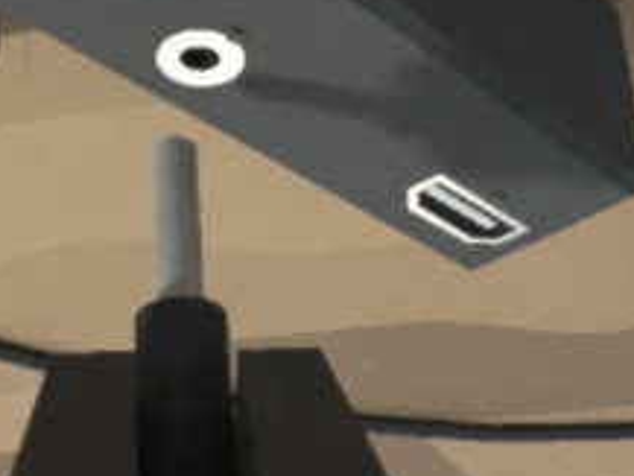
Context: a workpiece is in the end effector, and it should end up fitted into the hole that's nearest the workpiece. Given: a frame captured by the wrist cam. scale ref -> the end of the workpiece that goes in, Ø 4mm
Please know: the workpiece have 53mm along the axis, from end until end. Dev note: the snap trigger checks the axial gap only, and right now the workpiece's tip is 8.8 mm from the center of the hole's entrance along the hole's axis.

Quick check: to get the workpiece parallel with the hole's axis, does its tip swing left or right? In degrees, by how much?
right, 5 deg
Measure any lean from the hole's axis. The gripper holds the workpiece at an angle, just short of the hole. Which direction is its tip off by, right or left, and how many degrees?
Left, 5 degrees
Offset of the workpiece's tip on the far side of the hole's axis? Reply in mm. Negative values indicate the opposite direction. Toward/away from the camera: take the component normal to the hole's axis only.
+1.8
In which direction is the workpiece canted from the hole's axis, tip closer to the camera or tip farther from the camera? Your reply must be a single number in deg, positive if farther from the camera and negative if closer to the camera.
+1
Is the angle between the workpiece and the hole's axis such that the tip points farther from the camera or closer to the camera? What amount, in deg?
farther, 1 deg
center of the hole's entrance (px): [200, 58]
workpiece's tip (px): [175, 144]
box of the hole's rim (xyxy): [177, 44, 222, 72]
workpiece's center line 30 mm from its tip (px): [185, 449]
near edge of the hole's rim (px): [201, 44]
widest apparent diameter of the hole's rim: 45 px
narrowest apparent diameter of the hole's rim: 28 px
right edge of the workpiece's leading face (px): [190, 144]
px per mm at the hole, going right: 10.6
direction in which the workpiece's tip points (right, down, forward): [-0.01, -0.79, 0.61]
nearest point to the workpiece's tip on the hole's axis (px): [196, 134]
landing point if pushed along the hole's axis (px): [179, 68]
